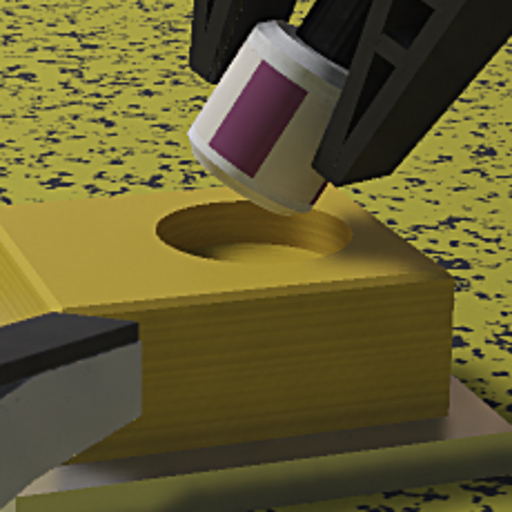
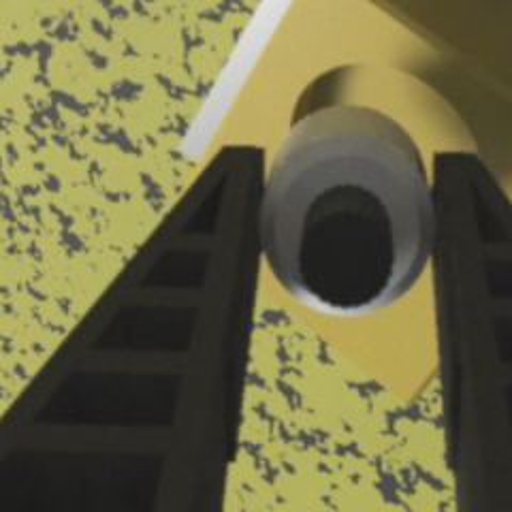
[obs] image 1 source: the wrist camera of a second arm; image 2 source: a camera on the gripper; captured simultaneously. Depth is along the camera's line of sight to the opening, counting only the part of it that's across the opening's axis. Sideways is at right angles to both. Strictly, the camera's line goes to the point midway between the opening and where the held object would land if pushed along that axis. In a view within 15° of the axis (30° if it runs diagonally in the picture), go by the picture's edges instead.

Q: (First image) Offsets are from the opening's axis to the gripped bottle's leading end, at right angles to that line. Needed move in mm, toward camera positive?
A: 1.5 mm
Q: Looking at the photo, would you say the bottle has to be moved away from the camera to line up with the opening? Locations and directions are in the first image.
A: No
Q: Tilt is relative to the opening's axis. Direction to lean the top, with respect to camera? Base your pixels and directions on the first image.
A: Toward the camera.
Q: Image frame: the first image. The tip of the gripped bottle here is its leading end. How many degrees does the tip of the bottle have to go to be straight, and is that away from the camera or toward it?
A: 3°, away from the camera
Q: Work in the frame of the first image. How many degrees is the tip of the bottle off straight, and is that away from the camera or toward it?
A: 3°, toward the camera
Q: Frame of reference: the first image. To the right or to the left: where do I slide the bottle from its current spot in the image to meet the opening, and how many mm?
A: To the right, 1.9 mm
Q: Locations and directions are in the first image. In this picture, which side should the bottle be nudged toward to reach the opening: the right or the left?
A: It should be nudged toward the right.
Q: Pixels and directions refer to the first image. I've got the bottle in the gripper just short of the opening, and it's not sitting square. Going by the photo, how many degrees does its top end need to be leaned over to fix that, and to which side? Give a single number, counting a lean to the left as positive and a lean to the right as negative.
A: 31°
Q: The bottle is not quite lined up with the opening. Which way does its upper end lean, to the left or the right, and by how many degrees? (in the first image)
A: To the right, 31°
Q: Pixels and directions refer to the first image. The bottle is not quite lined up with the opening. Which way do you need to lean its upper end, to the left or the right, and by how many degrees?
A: To the left, 31°
